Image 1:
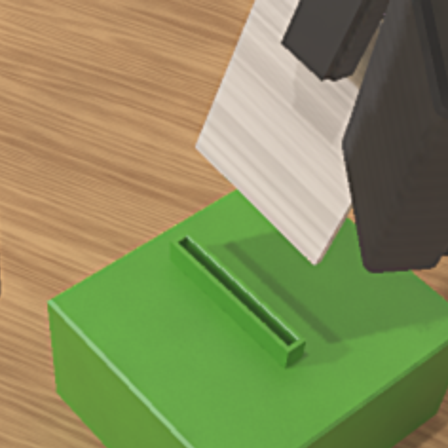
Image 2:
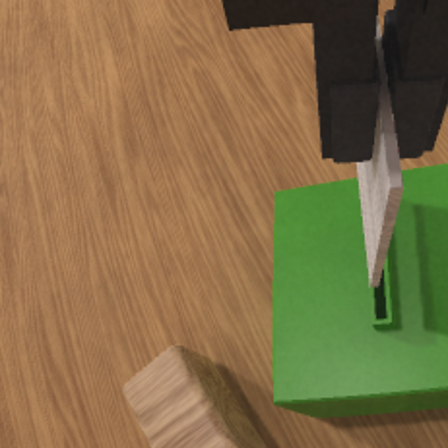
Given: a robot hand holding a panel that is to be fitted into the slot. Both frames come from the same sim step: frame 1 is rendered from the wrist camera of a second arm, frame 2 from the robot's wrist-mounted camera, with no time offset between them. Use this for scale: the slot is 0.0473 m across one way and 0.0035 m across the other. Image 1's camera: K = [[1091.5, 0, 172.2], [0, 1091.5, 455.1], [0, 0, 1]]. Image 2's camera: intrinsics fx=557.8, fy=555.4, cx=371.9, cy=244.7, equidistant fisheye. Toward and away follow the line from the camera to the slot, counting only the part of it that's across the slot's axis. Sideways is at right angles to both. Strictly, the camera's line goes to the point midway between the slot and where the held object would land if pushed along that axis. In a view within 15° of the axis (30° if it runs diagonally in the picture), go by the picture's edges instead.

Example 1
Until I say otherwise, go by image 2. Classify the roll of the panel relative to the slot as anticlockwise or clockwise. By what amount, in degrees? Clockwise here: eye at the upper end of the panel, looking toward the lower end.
anticlockwise, 2°
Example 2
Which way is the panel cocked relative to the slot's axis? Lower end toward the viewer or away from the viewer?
away
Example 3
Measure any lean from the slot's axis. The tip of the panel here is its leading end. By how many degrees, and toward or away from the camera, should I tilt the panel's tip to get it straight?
12 degrees, toward the camera.
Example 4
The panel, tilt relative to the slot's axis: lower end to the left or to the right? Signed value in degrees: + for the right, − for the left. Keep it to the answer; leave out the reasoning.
-11
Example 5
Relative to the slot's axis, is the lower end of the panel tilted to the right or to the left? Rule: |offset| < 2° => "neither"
left
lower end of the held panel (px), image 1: (256, 204)
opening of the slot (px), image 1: (236, 289)
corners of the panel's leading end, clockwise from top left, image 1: (194, 147), (200, 145), (319, 262), (314, 265)
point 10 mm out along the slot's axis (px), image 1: (239, 265)
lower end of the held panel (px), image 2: (365, 207)
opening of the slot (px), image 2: (376, 251)
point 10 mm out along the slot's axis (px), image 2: (370, 239)
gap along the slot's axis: 31.5 mm
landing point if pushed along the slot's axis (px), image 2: (386, 250)
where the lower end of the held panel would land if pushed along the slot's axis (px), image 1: (245, 283)
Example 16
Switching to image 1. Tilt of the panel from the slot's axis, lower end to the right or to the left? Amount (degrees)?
left, 15°
